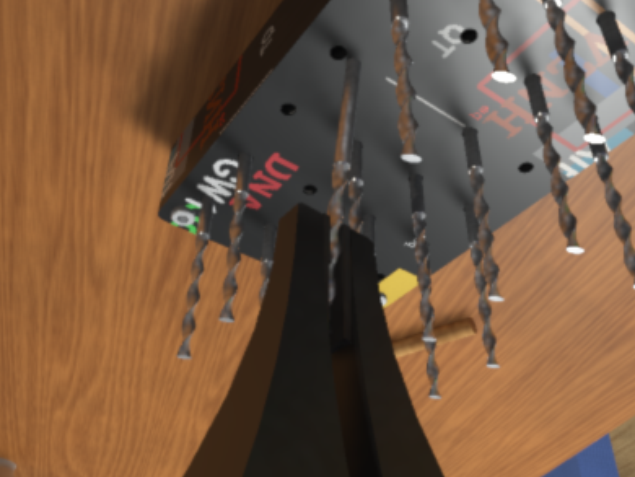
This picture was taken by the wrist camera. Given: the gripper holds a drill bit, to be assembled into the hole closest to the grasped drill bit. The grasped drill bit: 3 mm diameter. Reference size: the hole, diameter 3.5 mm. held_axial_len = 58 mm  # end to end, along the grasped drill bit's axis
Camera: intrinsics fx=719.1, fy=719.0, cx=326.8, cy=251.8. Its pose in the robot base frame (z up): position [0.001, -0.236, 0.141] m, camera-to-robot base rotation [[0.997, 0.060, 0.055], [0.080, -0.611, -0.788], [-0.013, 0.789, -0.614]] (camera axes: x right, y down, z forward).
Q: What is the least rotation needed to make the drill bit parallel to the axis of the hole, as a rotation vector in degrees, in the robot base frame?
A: [-7, 5, 0]
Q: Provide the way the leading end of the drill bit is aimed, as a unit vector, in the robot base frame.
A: [0.08, 0.12, -0.99]
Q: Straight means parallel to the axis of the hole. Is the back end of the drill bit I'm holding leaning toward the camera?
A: No.
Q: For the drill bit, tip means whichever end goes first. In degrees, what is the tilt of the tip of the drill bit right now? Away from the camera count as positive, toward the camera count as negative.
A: -6°
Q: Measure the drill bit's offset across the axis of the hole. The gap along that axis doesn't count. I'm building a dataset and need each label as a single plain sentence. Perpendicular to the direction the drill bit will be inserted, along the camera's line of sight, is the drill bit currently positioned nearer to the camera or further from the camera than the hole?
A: It is positioned further from the camera.
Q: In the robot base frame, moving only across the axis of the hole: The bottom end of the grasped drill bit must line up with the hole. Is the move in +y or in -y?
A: +y
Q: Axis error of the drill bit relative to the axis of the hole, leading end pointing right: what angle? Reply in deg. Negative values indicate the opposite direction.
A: +5
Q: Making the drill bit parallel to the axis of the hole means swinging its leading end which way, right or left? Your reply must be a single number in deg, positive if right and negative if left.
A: -5
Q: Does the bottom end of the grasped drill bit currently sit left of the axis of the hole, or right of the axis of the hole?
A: right
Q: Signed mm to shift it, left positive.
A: 3 mm
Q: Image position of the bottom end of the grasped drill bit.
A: (354, 62)
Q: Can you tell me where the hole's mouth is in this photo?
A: (338, 53)
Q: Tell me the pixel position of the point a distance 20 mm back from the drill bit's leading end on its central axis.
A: (344, 141)
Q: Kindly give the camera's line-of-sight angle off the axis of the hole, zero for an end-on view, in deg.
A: 37
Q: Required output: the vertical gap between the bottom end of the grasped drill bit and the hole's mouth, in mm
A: 1
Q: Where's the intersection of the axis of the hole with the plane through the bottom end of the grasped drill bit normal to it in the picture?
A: (338, 56)
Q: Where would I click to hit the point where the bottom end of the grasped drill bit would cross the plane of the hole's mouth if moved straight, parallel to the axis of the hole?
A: (354, 58)
